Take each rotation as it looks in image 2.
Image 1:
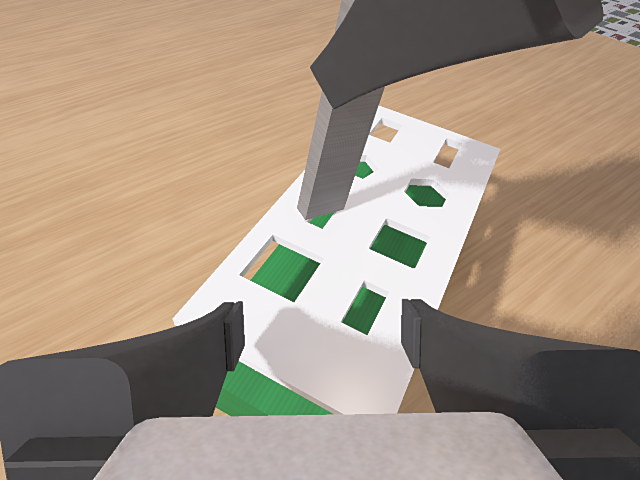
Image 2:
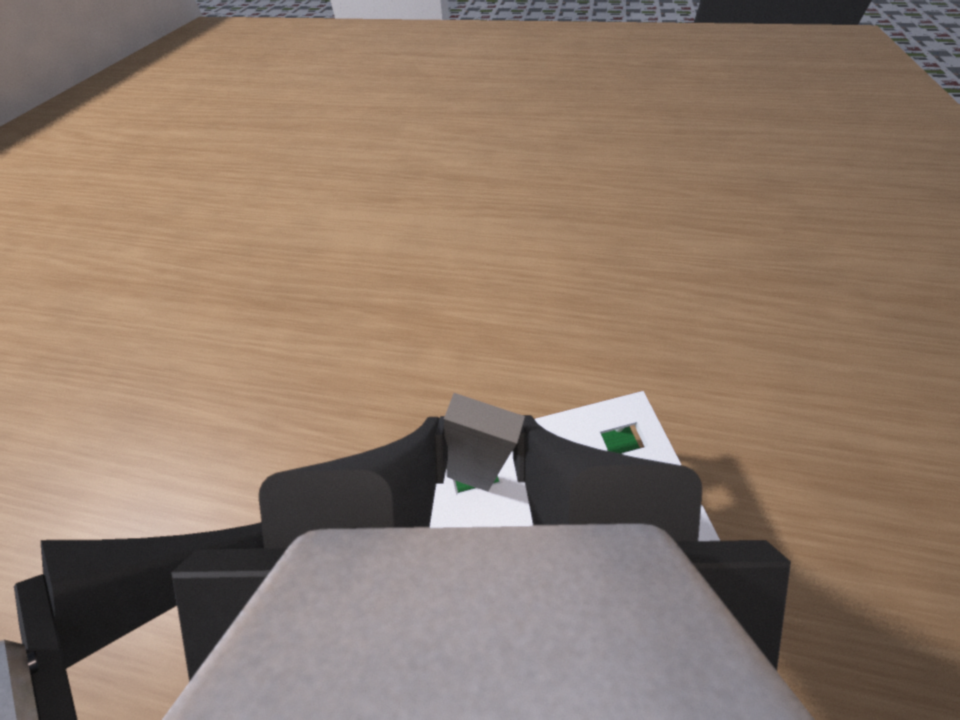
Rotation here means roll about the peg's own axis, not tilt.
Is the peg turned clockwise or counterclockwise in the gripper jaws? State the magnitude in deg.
clockwise, 19°
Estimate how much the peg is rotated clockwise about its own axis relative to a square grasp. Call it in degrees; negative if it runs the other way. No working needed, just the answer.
19
